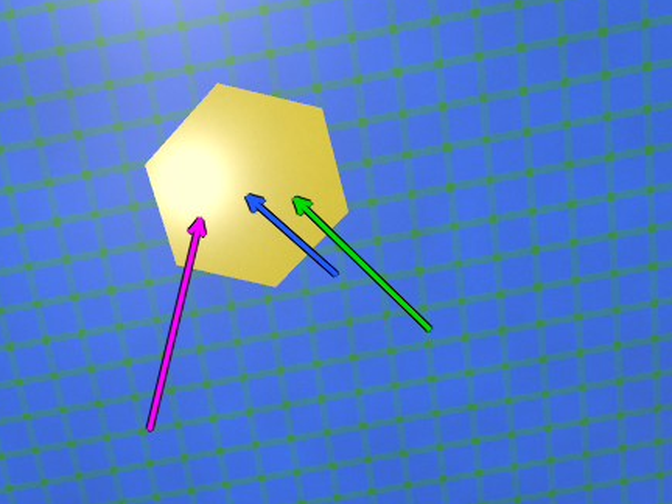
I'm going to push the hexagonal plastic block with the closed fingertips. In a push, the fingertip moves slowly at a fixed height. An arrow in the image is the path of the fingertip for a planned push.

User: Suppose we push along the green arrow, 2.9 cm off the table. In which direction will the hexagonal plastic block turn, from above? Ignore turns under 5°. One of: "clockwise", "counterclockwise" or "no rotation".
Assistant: counterclockwise
